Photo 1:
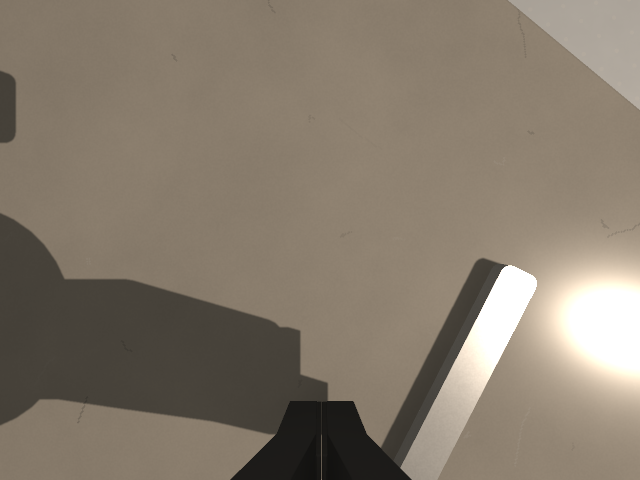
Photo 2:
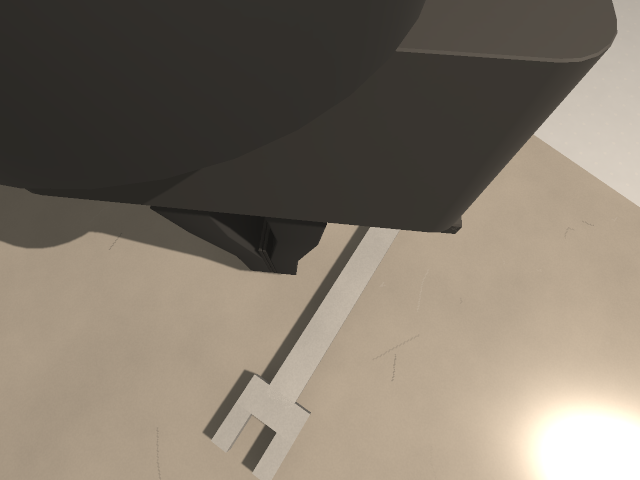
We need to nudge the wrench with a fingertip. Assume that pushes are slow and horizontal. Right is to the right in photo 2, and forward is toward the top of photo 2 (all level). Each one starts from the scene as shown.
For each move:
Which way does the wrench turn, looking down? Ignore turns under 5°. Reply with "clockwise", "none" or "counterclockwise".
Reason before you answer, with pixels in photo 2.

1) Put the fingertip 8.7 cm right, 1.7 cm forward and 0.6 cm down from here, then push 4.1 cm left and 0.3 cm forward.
Center of mass: [333, 312]
Path: [448, 224] to [367, 219]
Looking along the push, its line passes 4.9 cm right of the center of mass.
Pushing on the right turns it counterclockwise.
Answer: counterclockwise

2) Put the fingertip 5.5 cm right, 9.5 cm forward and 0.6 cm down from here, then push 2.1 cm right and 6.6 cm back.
Center of mass: [333, 312]
Path: [378, 103] to [424, 203]
Looking along the push, its line passes 6.3 cm left of the center of mass.
Pushing on the left turns it clockwise.
Answer: clockwise
